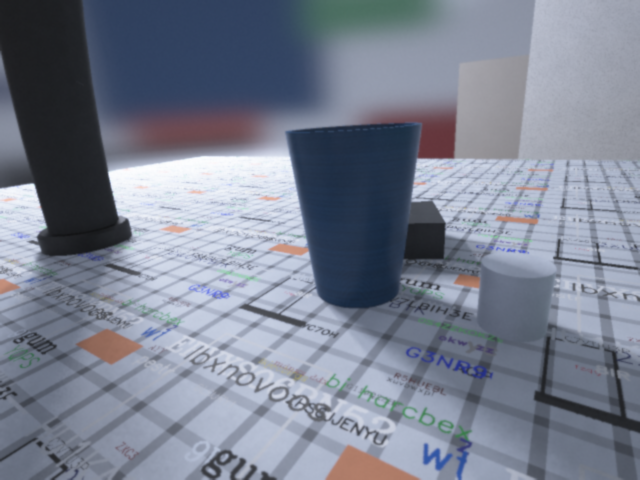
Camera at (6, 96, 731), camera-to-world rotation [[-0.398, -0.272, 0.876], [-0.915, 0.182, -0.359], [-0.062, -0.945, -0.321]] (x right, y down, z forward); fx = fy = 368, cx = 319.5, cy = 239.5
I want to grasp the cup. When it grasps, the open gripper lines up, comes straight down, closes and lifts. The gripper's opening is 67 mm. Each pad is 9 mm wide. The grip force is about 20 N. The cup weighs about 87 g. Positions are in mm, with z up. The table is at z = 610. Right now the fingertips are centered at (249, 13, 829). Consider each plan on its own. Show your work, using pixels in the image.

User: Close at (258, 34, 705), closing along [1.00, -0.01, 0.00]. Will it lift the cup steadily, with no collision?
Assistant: Open fingertips: (247, 155) and (271, 162)
Their height above the table: 95 mm
Way in: clear.
Between the pads: nothing. They close 7 mm to the side of it.
Answer: No

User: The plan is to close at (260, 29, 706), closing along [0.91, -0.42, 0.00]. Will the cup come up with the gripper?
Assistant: Open fingertips: (255, 162) and (272, 152)
Their height above the table: 96 mm
Way in: clear.
Between the pads: nothing. They close 14 mm to the side of it.
Answer: No.

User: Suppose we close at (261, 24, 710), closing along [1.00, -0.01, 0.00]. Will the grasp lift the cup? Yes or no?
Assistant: Open fingertips: (259, 147) and (286, 152)
Their height above the table: 100 mm
Way in: a finger hits the cup at (290, 132).
Answer: No
